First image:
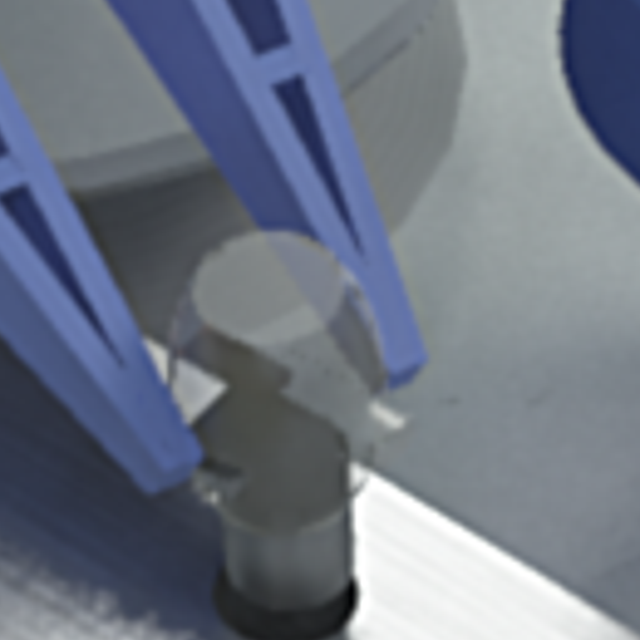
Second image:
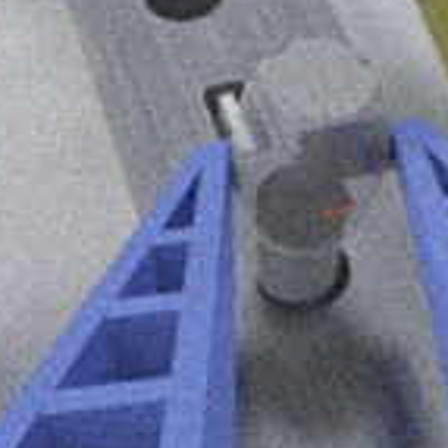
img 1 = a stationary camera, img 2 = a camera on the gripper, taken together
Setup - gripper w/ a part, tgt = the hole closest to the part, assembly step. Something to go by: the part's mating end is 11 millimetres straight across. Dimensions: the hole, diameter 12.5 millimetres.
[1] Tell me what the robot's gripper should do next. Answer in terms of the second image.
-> Tilt the part's top 5° left, pivoting on its bottom. Shift the part 1.1 mm right and 1.0 mm to the far side. Then guide it straight in.
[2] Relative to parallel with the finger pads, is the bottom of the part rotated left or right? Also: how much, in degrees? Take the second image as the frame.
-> 10° left
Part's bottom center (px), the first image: (292, 563)
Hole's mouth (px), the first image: (286, 593)
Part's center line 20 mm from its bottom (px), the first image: (278, 402)
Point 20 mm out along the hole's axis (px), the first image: (290, 423)
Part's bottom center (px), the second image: (293, 267)
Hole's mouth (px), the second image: (302, 270)
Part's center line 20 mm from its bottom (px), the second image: (307, 162)
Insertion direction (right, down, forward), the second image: [-0.03, 0.67, 0.74]
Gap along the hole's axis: 2.2 mm
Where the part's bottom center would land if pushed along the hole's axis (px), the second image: (293, 277)
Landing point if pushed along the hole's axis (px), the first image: (291, 581)
